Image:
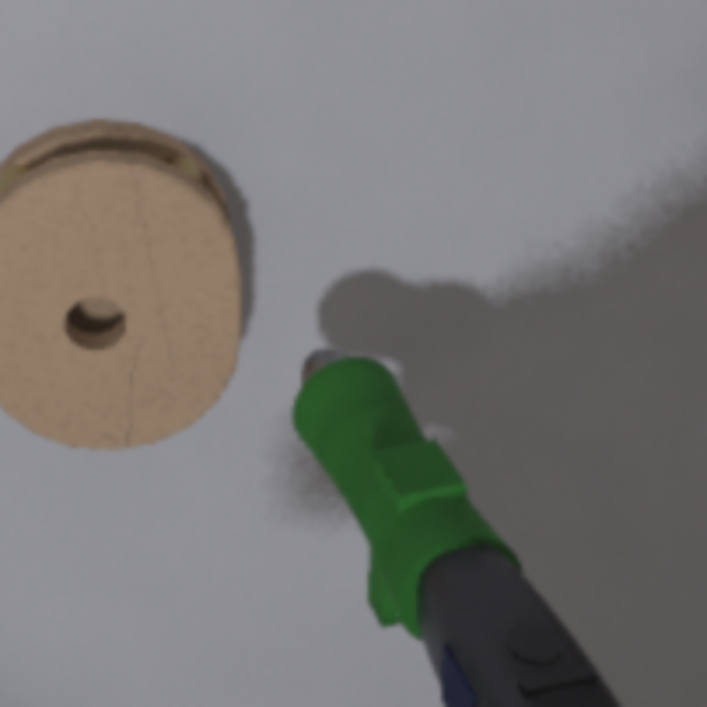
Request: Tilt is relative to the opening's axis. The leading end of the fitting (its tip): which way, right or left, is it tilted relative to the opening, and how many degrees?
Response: Left, 11°
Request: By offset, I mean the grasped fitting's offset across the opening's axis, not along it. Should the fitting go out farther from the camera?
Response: No
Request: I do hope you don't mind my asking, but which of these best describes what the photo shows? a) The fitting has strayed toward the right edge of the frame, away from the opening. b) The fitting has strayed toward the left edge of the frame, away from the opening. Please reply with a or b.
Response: a
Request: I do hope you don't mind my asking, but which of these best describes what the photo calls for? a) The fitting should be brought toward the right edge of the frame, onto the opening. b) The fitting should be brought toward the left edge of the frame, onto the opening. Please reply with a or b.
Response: b
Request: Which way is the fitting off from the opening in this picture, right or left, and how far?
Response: Right, 20.7 mm
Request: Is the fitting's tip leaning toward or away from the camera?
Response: It's leaning toward the camera.
